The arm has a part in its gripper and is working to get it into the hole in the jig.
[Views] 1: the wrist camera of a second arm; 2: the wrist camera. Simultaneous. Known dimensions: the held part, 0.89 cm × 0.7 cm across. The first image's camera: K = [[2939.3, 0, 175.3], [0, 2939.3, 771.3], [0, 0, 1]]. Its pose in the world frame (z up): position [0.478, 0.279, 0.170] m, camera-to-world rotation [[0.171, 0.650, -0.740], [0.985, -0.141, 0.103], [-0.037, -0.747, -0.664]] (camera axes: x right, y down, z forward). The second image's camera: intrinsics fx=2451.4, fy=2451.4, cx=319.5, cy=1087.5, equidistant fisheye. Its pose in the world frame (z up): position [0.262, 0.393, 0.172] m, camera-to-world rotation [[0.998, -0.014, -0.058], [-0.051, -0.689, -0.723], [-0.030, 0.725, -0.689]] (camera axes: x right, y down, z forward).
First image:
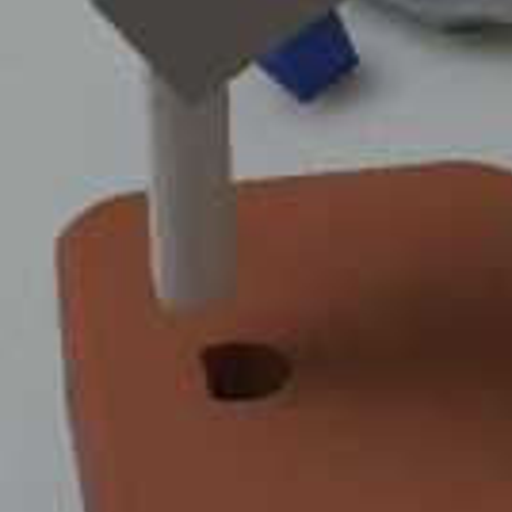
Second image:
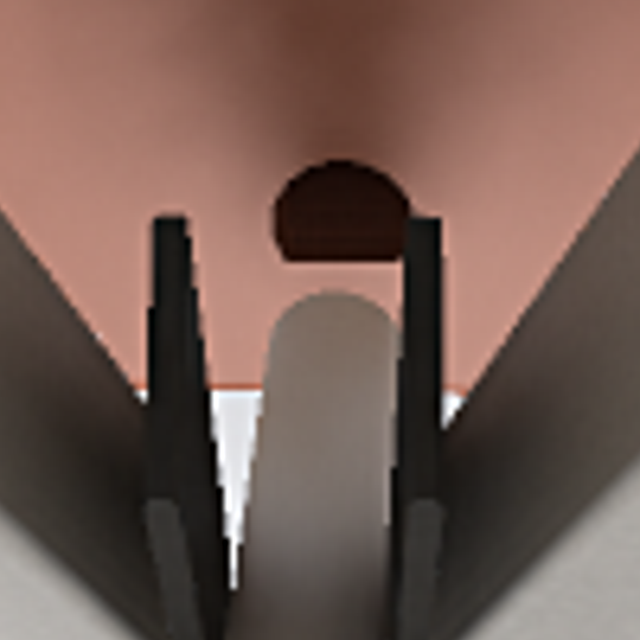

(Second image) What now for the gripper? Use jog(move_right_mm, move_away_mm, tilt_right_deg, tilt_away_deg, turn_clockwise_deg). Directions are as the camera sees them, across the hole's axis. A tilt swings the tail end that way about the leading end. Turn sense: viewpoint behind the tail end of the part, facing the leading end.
jog(0.0, -4.6, 2, 0, 0)
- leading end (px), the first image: [184, 283]
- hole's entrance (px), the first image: [238, 371]
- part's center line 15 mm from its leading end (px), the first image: [177, 131]
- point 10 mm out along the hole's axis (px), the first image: [235, 277]
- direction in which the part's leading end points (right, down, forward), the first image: [0.04, 0.76, 0.64]
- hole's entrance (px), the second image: [342, 224]
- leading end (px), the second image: [335, 349]
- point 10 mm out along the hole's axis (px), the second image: [339, 290]
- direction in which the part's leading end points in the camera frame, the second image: [0.06, -0.72, 0.69]
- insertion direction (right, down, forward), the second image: [0.03, -0.72, 0.69]
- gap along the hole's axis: 9.8 mm
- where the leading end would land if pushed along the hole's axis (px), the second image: [339, 282]
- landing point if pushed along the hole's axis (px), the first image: [188, 375]
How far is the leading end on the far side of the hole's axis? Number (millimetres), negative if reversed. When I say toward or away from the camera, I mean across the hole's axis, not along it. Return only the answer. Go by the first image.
-0.3
